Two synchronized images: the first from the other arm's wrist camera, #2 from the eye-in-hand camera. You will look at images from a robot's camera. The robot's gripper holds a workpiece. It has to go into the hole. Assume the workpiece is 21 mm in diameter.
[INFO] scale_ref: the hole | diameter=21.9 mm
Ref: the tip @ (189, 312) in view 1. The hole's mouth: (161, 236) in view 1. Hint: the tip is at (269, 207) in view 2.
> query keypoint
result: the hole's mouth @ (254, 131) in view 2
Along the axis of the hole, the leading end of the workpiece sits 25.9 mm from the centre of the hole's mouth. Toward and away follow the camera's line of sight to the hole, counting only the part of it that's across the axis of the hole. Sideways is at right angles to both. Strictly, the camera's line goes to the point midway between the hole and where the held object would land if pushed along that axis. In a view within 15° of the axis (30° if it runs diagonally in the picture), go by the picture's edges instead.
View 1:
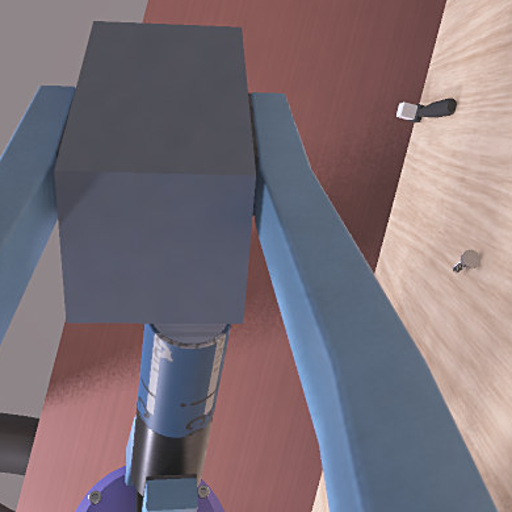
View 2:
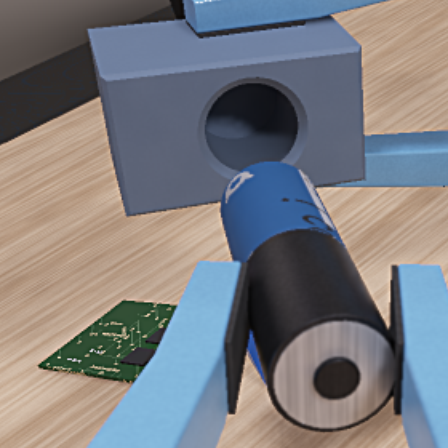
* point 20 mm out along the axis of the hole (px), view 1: (160, 302)
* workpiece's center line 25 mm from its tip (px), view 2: (288, 255)
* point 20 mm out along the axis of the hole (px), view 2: (273, 165)
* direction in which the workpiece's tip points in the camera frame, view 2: [-0.27, -0.46, 0.84]
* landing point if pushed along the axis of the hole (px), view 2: (245, 161)
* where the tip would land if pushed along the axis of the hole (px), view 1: (192, 229)

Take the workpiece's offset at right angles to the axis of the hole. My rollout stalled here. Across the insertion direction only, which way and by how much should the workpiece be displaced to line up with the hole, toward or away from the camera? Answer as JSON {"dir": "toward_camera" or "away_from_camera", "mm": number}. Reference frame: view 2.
{"dir": "toward_camera", "mm": 5.4}

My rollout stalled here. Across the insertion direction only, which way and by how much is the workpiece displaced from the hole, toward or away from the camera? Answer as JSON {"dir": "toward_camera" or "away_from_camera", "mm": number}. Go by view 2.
{"dir": "away_from_camera", "mm": 5.4}

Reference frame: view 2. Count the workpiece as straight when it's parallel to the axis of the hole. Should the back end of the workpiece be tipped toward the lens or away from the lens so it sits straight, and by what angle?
Away from the lens, 5°

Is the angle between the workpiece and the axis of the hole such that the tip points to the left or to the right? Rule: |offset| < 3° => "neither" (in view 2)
neither

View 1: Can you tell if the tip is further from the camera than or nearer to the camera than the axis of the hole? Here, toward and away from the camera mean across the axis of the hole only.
further

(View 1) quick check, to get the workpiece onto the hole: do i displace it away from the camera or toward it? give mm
toward the camera, 2.7 mm
